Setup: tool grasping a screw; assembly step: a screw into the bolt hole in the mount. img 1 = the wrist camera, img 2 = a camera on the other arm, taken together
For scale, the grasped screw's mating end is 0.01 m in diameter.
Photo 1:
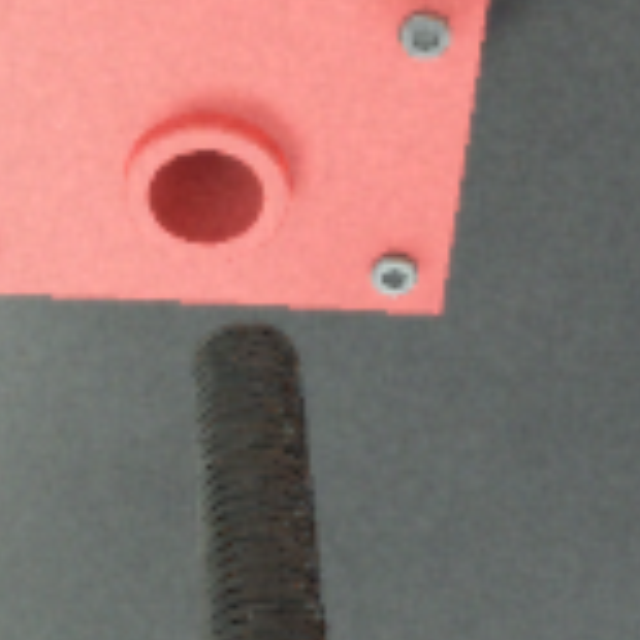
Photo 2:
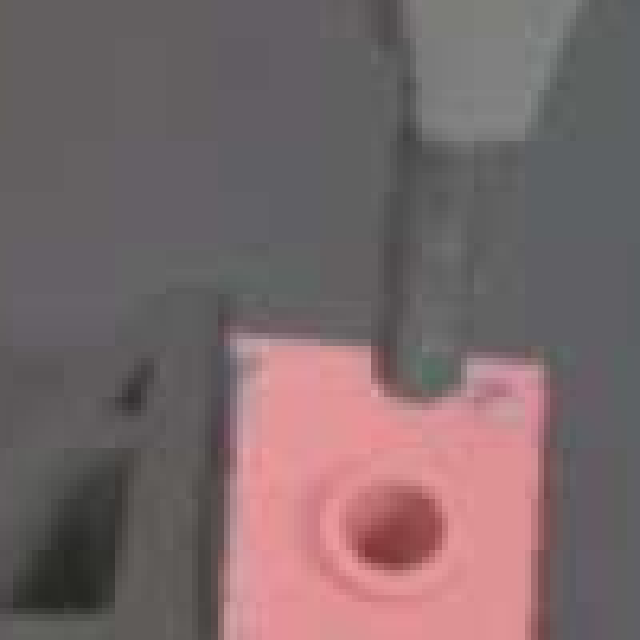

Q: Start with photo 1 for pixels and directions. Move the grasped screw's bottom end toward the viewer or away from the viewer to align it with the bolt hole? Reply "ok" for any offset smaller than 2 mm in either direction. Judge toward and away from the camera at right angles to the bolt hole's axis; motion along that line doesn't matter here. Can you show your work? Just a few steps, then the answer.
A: Photo 1: tip at [244, 359], bolt hole at [206, 198]
Photo 2: tip at [417, 369], bolt hole at [393, 525]
Let g be the gap along the axis, d the offset away from photo 1's camera, and s the offset to the right in photo 1
s ≈ 4.2 mm
In photo 1 it looks 14.3 mm out along the axis: 0.58 g + 0.81 d - 0.02 s = 14.3
In photo 2 it looks 0.7 mm across the axis (right is positive): 1.0 d - 0.02 s = 0.7
Solving: g = 23.7 mm, d = 0.8 mm
Final answer: ok
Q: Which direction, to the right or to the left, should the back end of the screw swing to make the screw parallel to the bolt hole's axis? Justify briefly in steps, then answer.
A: Tip at [244, 359]
30 mm back along its center line: [262, 618]
If it were straight, that would be at [239, 610]
The difference has a component of 23.5 px to the right
At about 12.77 px/mm, that's 23.5 / 12.77 = 1.8 mm
Its back end leans asin(1.8 / 30) = 3° that way, so its tip points to the left
Final answer: Left
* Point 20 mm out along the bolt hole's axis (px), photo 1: [199, 326]
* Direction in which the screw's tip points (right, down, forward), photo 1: [-0.06, -0.76, 0.65]
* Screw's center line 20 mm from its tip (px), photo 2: [438, 235]
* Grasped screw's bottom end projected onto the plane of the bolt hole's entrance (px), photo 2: [403, 493]
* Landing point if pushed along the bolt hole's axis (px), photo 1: [248, 206]
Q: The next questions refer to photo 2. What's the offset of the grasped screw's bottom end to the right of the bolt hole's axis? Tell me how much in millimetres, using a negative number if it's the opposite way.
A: 0.7
